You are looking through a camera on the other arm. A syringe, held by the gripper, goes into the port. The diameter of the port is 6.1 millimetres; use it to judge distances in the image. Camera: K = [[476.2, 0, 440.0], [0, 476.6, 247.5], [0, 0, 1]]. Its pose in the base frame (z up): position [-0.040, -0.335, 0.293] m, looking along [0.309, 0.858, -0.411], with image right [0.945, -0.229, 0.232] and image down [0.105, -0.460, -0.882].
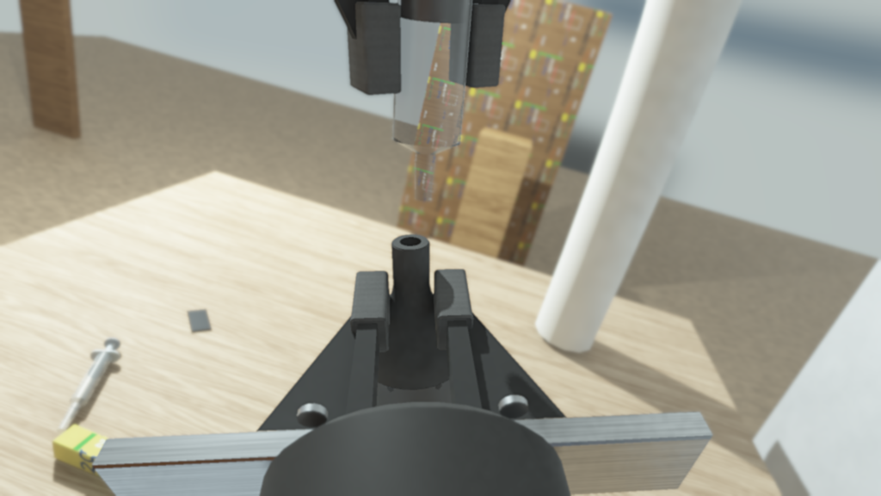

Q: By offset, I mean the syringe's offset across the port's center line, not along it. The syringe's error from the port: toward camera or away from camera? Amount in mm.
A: Away from camera, 1.9 mm.
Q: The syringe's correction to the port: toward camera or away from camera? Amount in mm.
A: Toward camera, 1.9 mm.
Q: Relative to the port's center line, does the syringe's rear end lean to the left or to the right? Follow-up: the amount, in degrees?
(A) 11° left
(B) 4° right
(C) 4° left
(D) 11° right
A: B
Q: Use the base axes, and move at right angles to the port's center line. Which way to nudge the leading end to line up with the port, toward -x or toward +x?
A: -x
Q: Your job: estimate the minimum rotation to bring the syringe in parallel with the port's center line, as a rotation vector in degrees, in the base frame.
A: [5, -5, 1]
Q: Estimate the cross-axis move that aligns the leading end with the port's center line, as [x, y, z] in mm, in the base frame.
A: [-3.8, -1.2, -0.8]
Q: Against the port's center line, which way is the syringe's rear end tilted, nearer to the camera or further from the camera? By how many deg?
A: 5° further
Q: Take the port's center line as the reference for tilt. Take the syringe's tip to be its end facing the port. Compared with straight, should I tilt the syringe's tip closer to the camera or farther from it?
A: Farther from the camera.
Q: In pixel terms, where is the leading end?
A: [423, 199]
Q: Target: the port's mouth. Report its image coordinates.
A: [410, 241]
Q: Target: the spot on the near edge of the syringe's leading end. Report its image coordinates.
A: [423, 201]
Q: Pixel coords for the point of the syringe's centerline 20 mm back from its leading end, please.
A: [427, 124]
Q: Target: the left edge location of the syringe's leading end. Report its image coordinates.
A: [414, 198]
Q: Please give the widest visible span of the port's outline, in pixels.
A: 22
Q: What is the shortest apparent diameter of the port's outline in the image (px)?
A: 9
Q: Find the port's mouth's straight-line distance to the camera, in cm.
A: 13.4 cm
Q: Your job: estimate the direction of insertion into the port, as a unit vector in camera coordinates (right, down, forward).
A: [-0.01, 0.90, 0.44]
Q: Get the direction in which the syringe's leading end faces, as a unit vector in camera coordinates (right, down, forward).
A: [-0.07, 0.93, 0.35]
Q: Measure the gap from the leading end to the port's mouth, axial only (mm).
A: 11.8
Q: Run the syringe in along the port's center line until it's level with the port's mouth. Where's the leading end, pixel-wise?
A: [423, 238]
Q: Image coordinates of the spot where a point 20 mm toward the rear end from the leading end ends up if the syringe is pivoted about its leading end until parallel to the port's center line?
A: [422, 125]
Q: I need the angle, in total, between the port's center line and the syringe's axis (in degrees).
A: 7
